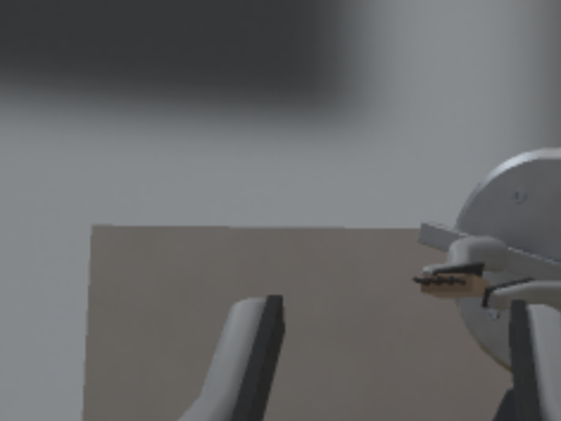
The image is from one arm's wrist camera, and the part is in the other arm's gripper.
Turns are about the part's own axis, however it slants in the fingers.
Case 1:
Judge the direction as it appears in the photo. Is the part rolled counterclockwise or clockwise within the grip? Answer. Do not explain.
Counterclockwise
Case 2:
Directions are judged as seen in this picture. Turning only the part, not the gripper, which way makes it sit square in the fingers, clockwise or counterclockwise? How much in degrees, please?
Clockwise, 19 degrees
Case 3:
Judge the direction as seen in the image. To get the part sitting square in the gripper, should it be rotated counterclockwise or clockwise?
Clockwise
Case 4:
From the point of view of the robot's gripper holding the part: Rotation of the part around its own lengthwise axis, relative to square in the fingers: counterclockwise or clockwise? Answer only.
Clockwise
